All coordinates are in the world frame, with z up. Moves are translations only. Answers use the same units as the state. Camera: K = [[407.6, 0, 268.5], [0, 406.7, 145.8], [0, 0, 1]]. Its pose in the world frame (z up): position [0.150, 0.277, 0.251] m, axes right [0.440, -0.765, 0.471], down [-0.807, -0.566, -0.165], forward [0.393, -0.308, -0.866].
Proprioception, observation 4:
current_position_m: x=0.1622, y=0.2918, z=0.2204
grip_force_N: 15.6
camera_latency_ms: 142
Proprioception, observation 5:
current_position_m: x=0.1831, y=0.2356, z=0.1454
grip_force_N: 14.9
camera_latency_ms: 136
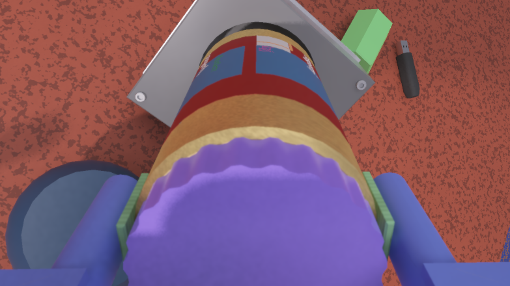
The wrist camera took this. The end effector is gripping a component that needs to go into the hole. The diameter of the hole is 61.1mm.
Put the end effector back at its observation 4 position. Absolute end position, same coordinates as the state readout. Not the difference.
x=0.1622, y=0.2918, z=0.2204

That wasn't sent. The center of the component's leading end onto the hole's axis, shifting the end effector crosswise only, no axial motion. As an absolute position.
x=0.1831, y=0.2356, z=0.1454
